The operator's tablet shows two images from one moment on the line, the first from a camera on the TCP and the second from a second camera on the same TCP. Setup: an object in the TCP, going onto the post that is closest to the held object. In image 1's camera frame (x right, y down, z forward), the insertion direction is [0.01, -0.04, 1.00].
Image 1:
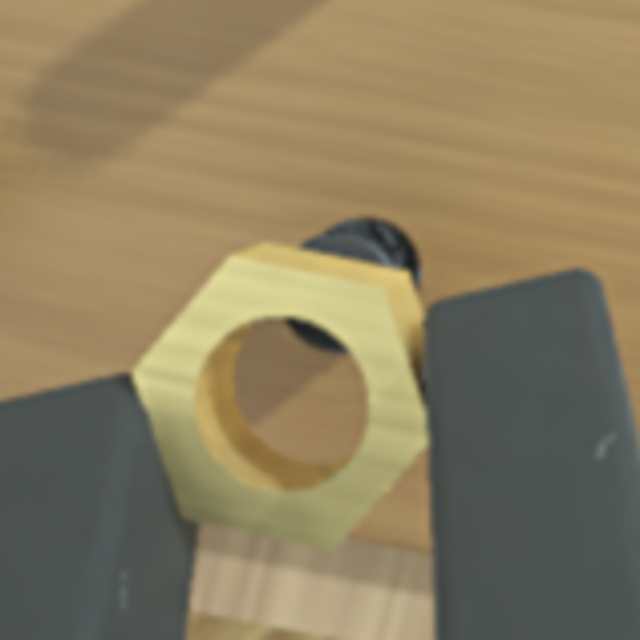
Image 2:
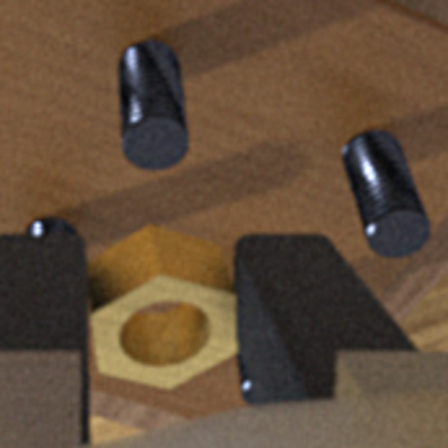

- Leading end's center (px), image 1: [315, 380]
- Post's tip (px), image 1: [337, 294]
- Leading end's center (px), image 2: [154, 282]
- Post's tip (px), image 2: [155, 145]
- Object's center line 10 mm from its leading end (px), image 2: [165, 333]
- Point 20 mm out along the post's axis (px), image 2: [162, 221]
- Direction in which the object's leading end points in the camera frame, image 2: [-0.10, -0.61, 0.79]
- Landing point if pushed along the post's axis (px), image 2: [142, 129]
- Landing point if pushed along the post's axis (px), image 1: [370, 323]
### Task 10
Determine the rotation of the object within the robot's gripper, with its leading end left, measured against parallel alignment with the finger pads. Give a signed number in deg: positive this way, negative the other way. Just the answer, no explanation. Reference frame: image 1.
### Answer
-5
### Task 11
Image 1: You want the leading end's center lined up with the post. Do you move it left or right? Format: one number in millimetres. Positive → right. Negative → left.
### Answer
-3.0
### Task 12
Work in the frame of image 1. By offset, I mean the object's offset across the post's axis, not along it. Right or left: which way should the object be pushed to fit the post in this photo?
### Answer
It should be pushed to the left.
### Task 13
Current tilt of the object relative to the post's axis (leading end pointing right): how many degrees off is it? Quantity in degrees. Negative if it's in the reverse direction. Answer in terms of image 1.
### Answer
5
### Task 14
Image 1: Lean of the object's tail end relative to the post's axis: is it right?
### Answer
No
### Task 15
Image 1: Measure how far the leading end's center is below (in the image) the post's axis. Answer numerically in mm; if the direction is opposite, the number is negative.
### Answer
2.7
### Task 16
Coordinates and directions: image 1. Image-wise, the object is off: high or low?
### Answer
Low
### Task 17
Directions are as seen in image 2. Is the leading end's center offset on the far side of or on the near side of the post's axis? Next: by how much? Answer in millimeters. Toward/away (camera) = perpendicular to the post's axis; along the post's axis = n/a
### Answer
3.6 mm to the near side
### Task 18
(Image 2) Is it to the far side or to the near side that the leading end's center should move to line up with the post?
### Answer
Far side
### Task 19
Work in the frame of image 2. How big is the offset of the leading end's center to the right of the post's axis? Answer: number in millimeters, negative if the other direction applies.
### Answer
-2.0
